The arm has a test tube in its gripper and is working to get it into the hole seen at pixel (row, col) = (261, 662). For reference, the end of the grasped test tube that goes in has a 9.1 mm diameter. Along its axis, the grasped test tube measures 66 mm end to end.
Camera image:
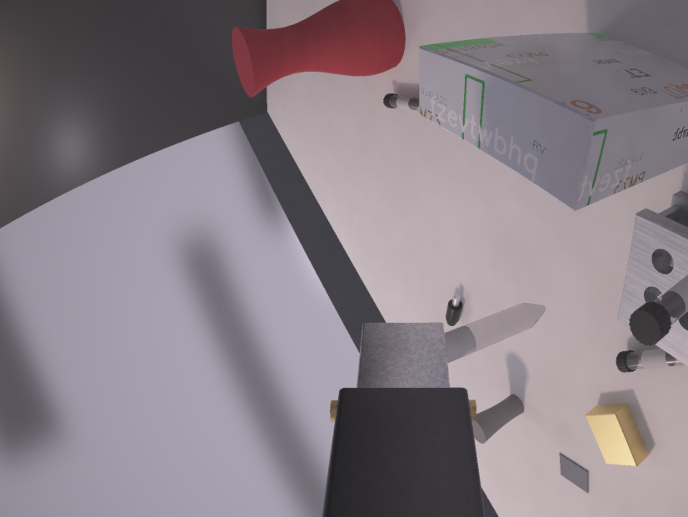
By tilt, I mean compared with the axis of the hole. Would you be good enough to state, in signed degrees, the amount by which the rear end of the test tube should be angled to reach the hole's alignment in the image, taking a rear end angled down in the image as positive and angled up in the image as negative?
+5.9°
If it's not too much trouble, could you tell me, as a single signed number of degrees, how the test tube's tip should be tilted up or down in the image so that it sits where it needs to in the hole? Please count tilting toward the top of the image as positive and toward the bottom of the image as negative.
+5.9°
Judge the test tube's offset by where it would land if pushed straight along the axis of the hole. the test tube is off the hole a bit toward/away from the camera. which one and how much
away, 27.0 mm
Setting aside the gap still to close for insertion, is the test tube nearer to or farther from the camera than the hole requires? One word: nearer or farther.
farther
